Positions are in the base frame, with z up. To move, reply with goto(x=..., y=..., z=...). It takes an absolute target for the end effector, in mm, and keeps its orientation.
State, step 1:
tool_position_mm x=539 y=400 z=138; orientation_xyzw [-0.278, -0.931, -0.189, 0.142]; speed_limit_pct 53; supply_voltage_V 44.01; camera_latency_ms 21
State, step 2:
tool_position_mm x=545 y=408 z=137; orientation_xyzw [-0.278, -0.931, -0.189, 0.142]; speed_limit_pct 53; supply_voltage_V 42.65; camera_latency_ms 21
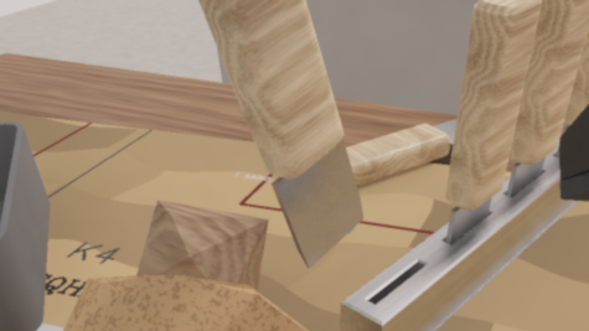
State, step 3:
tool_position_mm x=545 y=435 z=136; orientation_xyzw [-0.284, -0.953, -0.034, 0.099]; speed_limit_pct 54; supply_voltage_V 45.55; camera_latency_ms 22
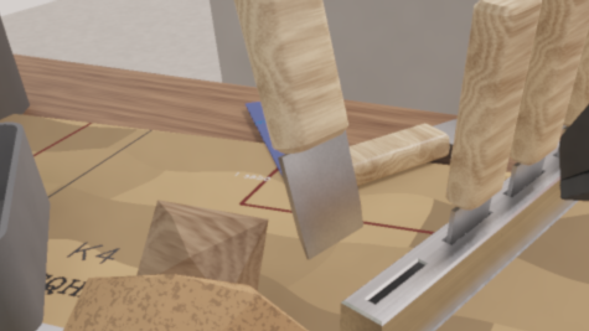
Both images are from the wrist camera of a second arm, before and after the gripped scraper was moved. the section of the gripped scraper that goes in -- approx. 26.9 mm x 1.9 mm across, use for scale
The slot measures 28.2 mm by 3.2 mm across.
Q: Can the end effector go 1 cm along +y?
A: goto(x=545, y=445, z=136)
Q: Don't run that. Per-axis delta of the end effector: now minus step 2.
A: x=0 y=27 z=-1
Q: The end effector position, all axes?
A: x=545 y=435 z=136
